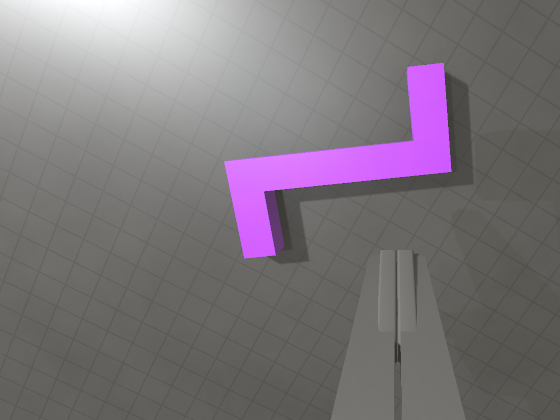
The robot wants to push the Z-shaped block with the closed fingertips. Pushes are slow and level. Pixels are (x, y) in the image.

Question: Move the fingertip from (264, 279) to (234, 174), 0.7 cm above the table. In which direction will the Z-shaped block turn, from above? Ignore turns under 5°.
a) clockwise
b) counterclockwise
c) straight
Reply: a
